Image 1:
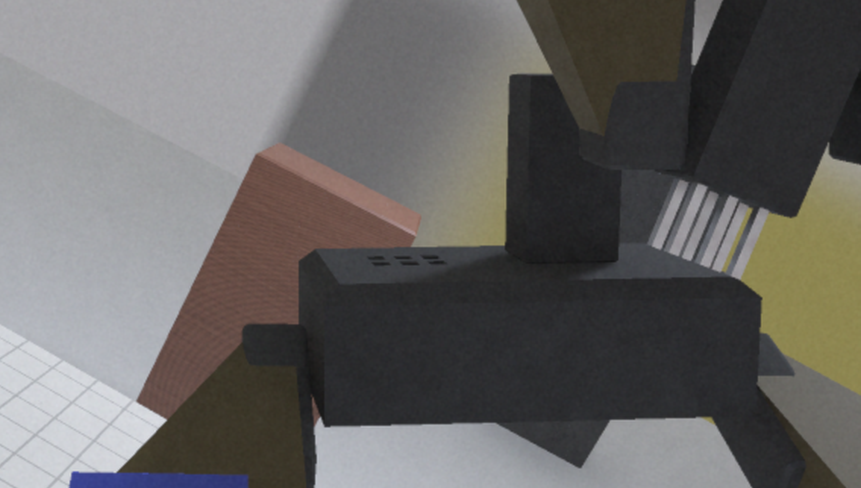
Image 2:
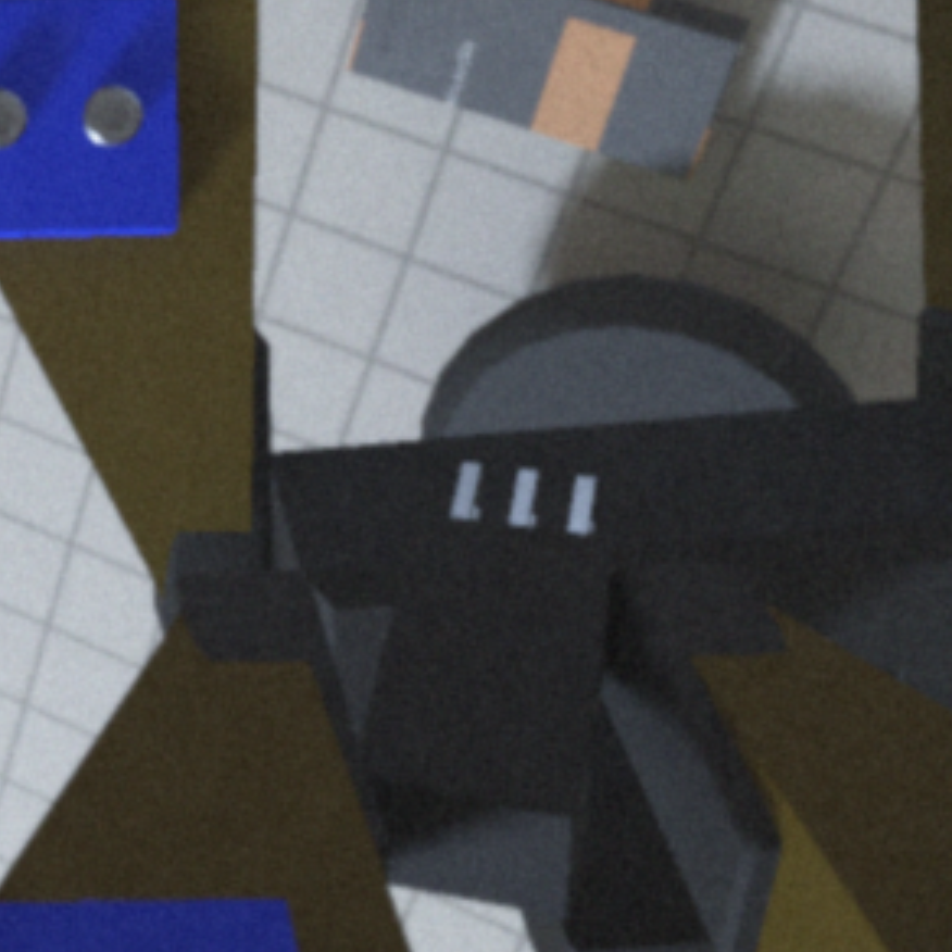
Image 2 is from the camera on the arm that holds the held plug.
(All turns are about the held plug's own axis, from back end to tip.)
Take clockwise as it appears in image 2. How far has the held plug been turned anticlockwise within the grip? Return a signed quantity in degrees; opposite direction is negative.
6.7
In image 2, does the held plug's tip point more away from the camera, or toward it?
Away
